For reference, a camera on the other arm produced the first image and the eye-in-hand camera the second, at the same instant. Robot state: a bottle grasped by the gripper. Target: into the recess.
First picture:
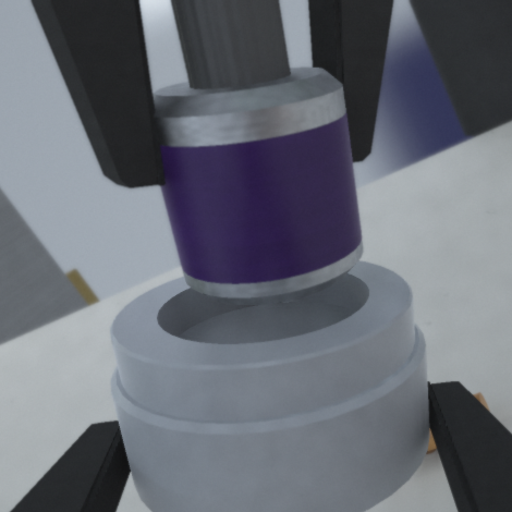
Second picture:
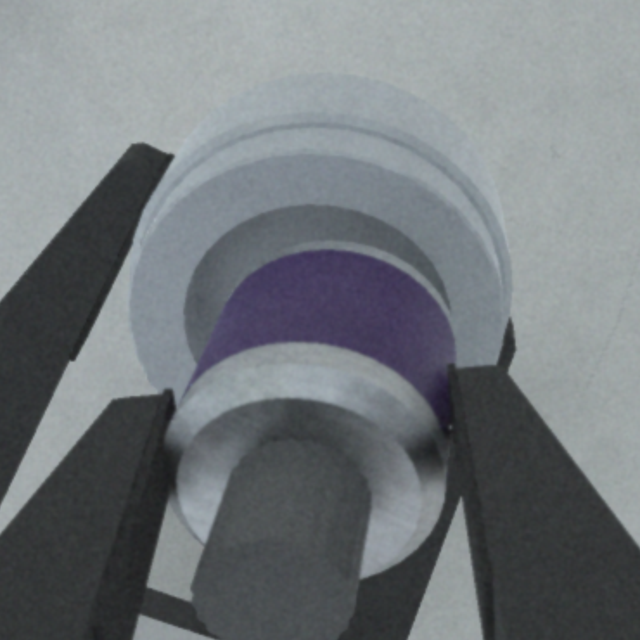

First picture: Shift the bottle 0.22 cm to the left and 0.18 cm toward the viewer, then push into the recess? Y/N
No. Tilt the bottle's rear end 3 degrees to the right and 4 degrees away from the viewer, pivoting on its leading end. Then make that move, and push it straight in.
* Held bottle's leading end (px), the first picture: (277, 272)
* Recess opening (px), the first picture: (265, 299)
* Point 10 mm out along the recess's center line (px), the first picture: (255, 231)
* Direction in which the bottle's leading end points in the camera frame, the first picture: [0.10, 0.89, 0.44]
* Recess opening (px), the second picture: (319, 325)
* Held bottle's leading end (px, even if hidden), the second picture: (342, 334)
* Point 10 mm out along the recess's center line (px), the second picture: (311, 373)
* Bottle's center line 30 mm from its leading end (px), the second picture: (292, 525)
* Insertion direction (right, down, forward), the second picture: [-0.09, -0.44, 0.89]
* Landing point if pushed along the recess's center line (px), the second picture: (344, 319)
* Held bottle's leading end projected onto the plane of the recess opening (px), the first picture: (280, 293)

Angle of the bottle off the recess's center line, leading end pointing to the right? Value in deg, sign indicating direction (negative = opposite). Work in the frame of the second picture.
4

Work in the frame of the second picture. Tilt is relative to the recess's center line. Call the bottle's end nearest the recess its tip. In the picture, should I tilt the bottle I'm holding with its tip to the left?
Yes
